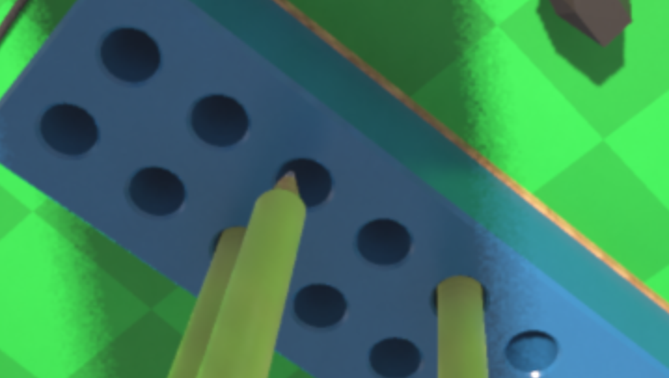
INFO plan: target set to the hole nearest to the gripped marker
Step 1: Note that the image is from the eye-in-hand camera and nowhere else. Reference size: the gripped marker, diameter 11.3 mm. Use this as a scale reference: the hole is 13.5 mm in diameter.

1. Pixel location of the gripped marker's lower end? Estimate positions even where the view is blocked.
[291, 172]

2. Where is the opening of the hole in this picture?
[303, 185]

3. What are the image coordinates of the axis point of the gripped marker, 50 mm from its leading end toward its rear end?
[253, 305]

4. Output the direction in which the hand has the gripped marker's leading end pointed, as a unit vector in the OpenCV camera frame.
[0.00, -0.36, 0.93]

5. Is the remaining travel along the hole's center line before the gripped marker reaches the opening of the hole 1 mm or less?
yes

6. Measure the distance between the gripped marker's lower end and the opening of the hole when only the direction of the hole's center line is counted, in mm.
0.1 mm

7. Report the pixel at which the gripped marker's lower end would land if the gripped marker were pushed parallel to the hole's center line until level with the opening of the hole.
[291, 172]

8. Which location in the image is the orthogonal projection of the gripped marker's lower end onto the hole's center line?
[303, 185]

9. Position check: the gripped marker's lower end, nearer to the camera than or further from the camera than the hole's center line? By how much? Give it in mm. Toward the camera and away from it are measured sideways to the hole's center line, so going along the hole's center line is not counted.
nearer, 2.5 mm

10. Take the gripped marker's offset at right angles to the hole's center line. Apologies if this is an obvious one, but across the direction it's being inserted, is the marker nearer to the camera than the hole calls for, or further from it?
nearer
